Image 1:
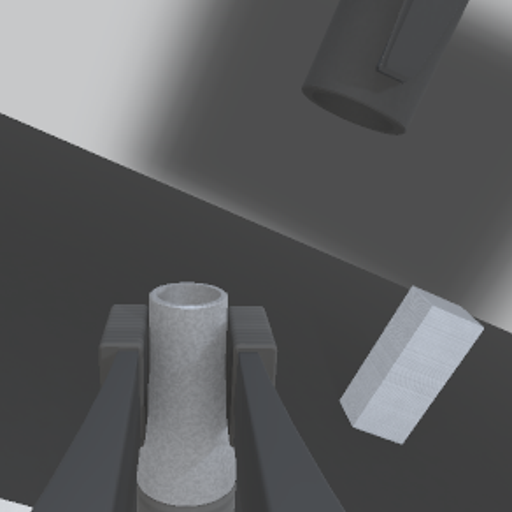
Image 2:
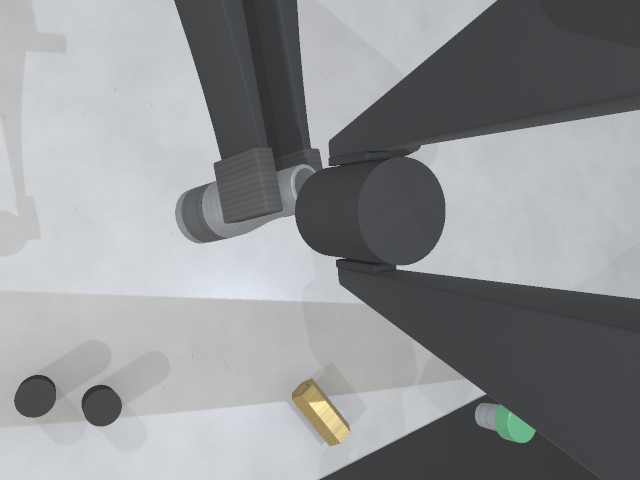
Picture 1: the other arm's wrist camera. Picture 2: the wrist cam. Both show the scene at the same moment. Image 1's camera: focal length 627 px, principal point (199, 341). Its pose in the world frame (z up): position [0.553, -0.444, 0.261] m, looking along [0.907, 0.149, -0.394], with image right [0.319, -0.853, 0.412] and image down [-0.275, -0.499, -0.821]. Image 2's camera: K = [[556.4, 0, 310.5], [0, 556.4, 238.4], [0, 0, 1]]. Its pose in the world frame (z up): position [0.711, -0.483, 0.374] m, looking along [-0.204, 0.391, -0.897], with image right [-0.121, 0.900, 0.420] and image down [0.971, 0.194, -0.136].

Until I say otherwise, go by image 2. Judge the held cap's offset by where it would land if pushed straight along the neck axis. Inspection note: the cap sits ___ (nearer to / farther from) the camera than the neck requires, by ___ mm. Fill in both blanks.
Nearer to, 30.6 mm

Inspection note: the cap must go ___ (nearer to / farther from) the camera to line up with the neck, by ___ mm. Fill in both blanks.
Farther from, 30.6 mm

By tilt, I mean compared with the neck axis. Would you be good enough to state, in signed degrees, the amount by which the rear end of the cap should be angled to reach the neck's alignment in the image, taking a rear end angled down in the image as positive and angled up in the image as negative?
-5°

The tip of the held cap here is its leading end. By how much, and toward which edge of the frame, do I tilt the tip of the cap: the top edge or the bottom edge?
5° toward the bottom edge

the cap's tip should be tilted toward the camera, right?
yes
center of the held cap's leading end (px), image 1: (352, 112)
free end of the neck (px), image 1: (188, 293)
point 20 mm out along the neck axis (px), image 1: (190, 183)
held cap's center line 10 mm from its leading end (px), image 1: (377, 57)
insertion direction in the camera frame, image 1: [-0.02, 0.92, 0.38]
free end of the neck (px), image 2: (308, 187)
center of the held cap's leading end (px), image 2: (334, 211)
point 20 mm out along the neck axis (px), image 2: (359, 173)
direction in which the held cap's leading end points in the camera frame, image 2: [-0.46, -0.04, 0.89]
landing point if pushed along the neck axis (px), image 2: (243, 231)
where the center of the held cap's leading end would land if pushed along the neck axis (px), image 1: (334, 278)

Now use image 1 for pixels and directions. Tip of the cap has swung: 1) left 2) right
1

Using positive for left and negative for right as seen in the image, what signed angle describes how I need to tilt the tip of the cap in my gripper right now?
-21°
